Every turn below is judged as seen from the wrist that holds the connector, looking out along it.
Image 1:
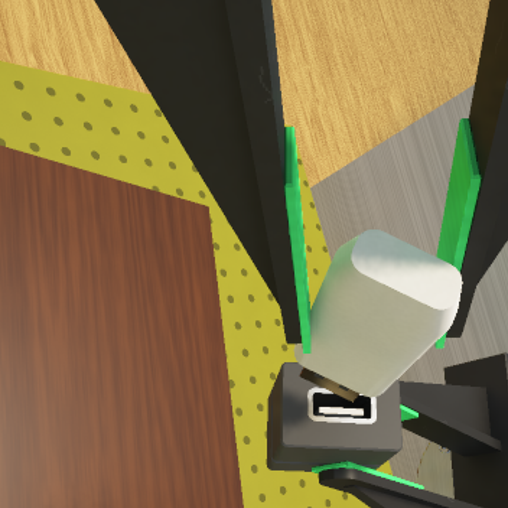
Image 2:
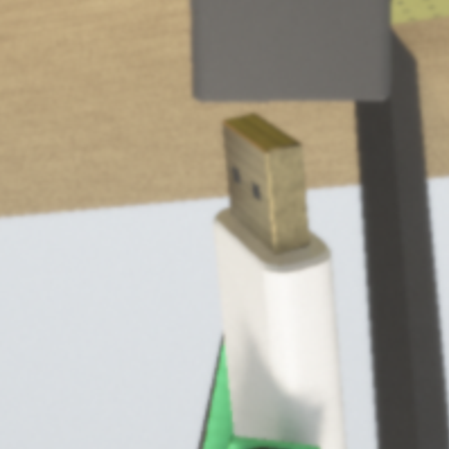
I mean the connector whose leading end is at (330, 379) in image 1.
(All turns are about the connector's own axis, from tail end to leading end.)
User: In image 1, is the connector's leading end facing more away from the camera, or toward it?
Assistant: Away

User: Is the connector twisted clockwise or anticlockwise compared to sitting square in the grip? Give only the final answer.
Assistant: Clockwise
